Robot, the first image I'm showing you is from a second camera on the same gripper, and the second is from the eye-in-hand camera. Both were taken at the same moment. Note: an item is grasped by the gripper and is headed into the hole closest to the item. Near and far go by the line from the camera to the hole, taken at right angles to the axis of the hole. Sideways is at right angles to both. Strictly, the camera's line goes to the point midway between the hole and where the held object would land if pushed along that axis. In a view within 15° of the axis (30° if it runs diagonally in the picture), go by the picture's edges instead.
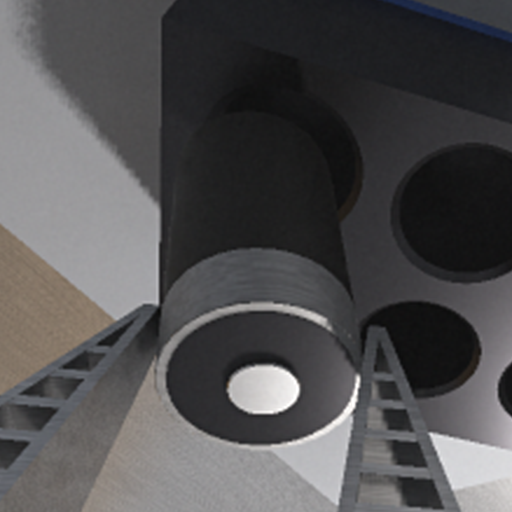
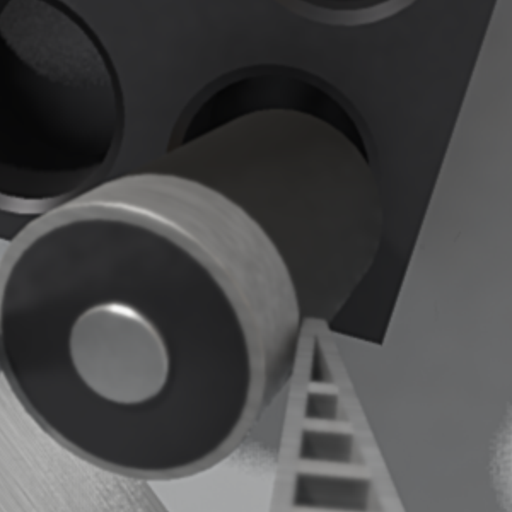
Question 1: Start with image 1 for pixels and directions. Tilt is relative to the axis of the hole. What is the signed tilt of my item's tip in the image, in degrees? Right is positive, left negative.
-11°
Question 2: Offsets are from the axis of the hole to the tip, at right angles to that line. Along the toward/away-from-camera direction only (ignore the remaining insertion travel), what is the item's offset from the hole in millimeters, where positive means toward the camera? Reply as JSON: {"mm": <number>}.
{"mm": 0.6}
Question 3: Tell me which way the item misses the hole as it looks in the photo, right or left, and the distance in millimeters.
Left, 3.9 millimeters
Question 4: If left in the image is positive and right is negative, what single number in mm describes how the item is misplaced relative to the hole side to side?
+3.9 mm
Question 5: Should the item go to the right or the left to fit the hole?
It should go to the right.
